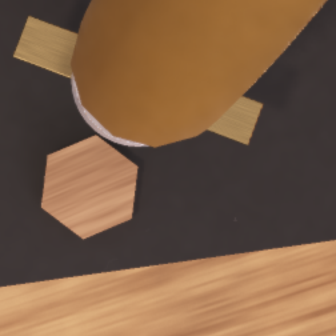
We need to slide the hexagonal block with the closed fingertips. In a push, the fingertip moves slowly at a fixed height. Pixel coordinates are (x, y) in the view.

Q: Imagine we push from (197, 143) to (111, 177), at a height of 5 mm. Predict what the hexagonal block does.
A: It slides along with almost no turn.
